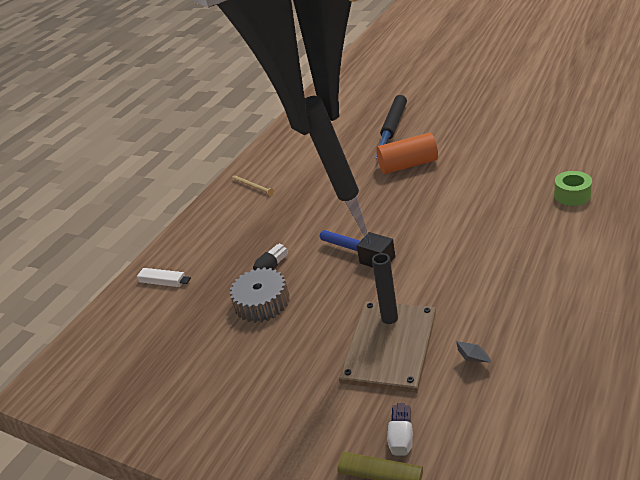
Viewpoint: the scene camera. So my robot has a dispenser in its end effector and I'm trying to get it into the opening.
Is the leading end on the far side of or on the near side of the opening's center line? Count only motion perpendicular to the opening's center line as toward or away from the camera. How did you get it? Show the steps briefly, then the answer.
Leading end at (369,243), opening at (380,258)
Gap along the axis ≈ 6.8 mm
Pushed straight in, it lands at (370,250)
Its miss has a component of 9.3 px to the far side
Scale that way ≈ 0.9 px/mm
Offset = 9.3 / 0.9 = 10.3 mm
Final answer: far side

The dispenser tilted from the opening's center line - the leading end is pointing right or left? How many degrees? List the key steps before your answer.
Leading end at (369,243)
50 mm back along its center line: (348,193)
If it were straight, that would be at (360,184)
The difference has a component of 13.2 px left
At about 1.53 px/mm, that's 13.2 / 1.53 = 8.6 mm
Its tail end leans asin(8.6 / 50) = 10° that way, so its leading end points right
Final answer: 10° right

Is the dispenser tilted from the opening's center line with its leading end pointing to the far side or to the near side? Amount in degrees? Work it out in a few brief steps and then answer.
Leading end at (369,243)
50 mm back along its center line: (348,193)
If it were straight, that would be at (360,184)
The difference has a component of 5.2 px to the near side
At about 0.85 px/mm, that's 5.2 / 0.85 = 6.1 mm
Its tail end leans asin(6.1 / 50) = 7° that way, so its leading end points to the far side
Final answer: 7° to the far side
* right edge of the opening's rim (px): (387,257)
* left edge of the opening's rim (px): (374,259)
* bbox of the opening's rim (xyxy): [374, 254, 387, 263]
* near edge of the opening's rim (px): (381,263)
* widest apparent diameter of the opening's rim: 14 px
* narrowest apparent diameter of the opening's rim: 9 px
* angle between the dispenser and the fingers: 12°
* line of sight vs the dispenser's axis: 46°
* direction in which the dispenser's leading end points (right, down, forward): [0.33, 0.66, 0.68]
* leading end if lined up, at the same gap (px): (379,251)
